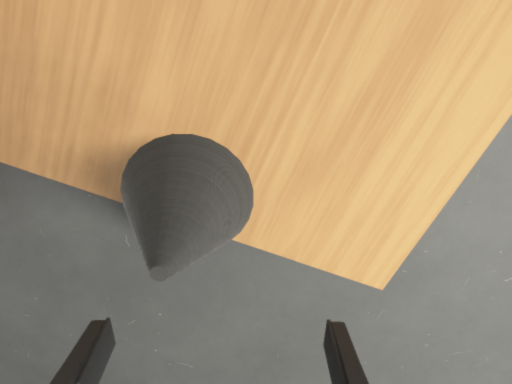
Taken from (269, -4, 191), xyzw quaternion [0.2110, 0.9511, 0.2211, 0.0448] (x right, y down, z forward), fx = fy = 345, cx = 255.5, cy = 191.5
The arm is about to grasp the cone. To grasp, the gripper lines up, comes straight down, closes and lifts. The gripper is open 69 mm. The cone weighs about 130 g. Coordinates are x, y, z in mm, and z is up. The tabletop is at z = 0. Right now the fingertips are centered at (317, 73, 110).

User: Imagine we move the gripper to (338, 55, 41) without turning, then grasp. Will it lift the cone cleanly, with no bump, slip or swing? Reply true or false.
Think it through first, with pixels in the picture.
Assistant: Open fingertips: (107, 207) and (247, 209)
Their height above the table: 41 mm
Way in: clear.
The fingers overlap it by 21 mm from their tips.
They meet a corner or a slope.
That's too steep for friction to hold.
Answer: false

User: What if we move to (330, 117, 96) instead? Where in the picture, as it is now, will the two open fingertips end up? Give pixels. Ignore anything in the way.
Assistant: (160, 381) and (325, 381)
